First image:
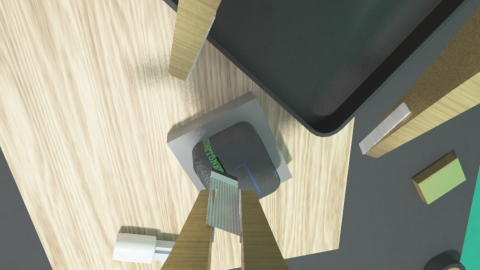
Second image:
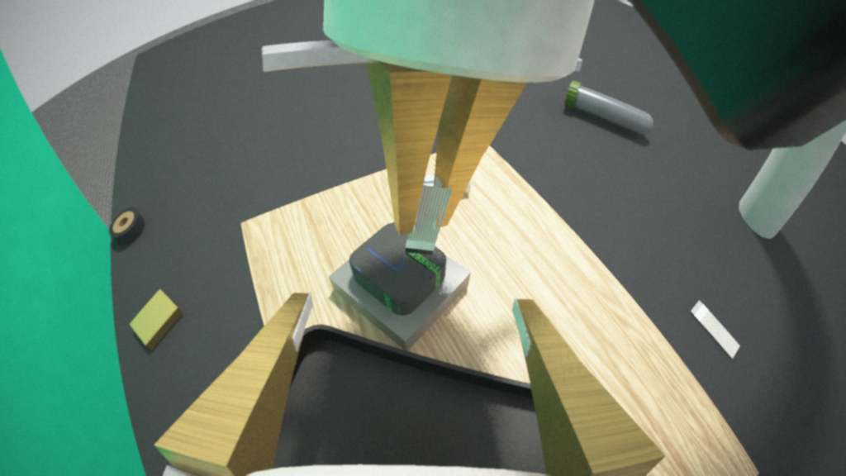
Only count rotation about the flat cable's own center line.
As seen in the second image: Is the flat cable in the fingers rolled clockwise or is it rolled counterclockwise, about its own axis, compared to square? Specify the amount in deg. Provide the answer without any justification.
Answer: Clockwise, 23°

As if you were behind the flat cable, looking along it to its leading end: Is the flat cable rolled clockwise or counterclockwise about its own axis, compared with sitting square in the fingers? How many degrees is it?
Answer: Clockwise, 23°

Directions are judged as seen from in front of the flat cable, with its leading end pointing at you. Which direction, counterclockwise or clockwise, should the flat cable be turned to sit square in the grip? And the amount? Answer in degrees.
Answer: Clockwise, 23°

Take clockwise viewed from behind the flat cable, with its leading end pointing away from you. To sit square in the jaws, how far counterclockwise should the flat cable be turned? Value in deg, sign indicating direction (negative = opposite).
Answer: 23

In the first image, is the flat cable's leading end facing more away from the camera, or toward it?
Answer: Away
